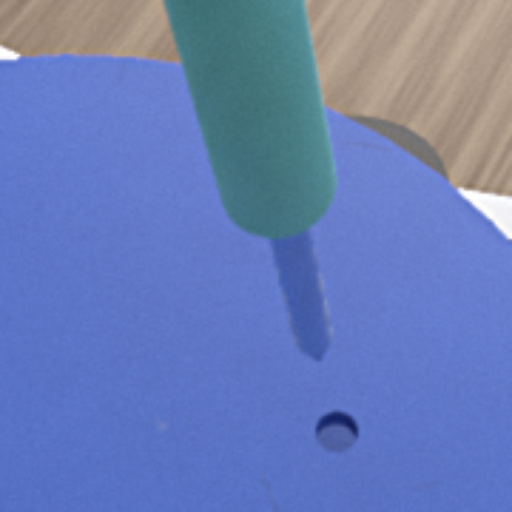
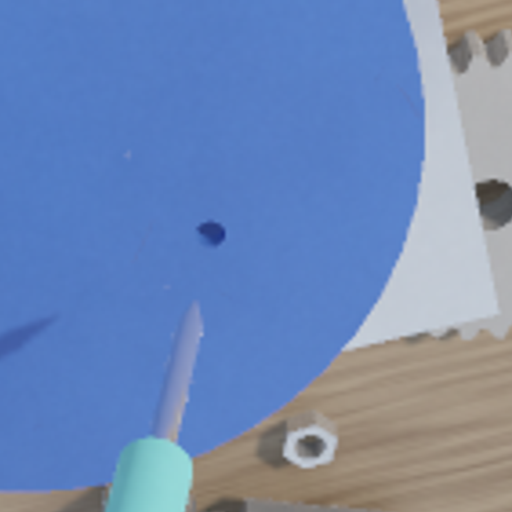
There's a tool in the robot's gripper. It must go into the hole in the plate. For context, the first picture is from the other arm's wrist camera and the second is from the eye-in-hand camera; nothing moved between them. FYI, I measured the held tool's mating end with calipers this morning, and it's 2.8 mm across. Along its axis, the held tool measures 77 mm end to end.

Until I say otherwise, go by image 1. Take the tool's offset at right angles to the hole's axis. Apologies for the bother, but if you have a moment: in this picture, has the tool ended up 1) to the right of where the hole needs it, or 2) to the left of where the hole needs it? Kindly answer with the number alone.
2
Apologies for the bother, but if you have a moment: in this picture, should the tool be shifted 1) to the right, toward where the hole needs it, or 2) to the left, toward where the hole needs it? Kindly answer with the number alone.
1
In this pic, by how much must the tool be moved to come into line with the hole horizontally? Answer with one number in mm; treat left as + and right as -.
-2 mm
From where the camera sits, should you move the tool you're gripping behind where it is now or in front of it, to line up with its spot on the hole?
Behind
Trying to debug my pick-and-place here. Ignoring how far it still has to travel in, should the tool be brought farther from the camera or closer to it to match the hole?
Farther
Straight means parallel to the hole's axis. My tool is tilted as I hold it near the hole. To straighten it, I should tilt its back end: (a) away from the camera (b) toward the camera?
a
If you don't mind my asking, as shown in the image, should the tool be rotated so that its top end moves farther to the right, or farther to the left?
Its top end should move 6° farther to the right.
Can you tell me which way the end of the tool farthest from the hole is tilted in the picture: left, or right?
Left
